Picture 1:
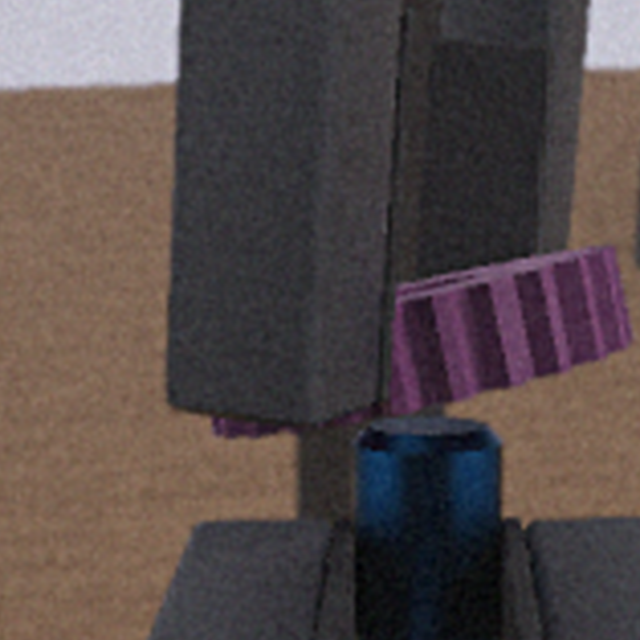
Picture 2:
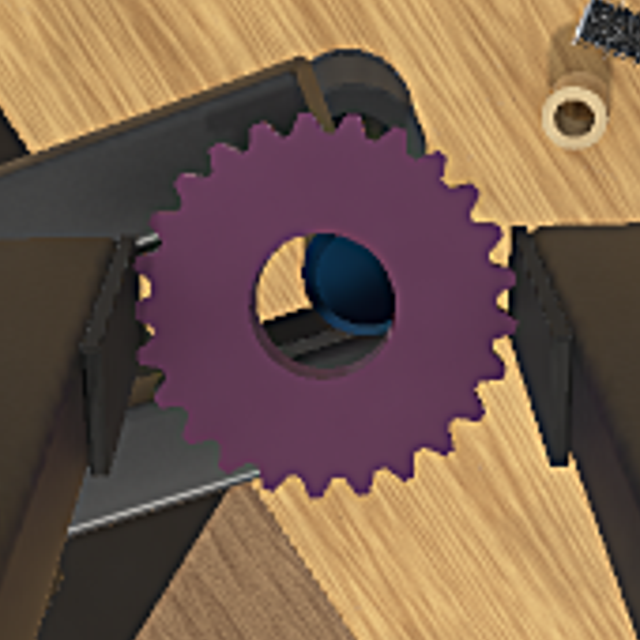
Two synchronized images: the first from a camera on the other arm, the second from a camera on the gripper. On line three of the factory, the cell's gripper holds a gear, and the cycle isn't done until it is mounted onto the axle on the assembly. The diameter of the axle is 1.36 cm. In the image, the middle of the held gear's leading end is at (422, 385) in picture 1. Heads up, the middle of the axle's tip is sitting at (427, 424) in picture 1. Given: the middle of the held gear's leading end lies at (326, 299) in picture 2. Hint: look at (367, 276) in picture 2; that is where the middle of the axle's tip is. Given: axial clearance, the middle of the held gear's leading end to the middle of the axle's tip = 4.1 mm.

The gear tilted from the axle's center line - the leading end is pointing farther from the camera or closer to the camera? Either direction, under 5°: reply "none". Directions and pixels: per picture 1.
none

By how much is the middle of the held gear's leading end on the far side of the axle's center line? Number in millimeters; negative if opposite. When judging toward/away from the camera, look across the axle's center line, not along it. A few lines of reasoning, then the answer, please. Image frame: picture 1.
Picture 1: leading end at (422, 385), axle at (427, 424)
Picture 2: leading end at (326, 299), axle at (367, 276)
Let g be the gap along the axis, d the offset away from picture 1's camera, and s the offset to the right in picture 1
s ≈ -0.4 mm
In picture 1 it looks 3.4 mm out along the axis: 0.99 g + 0.15 d = 3.4
In picture 2 it looks -4.4 mm across the axis (right is positive): 0.97 d + 0.24 s = -4.4
Solving: g = 4.1 mm, d = -4.4 mm
=> -4.4

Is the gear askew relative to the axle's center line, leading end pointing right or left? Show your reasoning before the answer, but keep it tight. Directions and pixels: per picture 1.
Leading end at (422, 385)
10 mm back along its center line: (397, 270)
If it were straight, that would be at (422, 268)
The difference has a component of 24.8 px left
At about 11.74 px/mm, that's 24.8 / 11.74 = 2.1 mm
Its back end leans asin(2.1 / 10) = 12° that way, so its leading end points right
=> Right
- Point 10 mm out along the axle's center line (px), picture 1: (427, 312)
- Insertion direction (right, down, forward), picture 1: [0.01, 0.98, 0.19]
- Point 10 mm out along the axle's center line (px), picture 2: (371, 305)
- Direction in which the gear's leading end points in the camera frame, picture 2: [0.06, -0.03, 1.00]
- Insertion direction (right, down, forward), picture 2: [0.01, -0.24, 0.97]
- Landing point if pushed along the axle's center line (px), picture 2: (325, 288)
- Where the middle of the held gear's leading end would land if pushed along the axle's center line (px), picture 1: (423, 432)
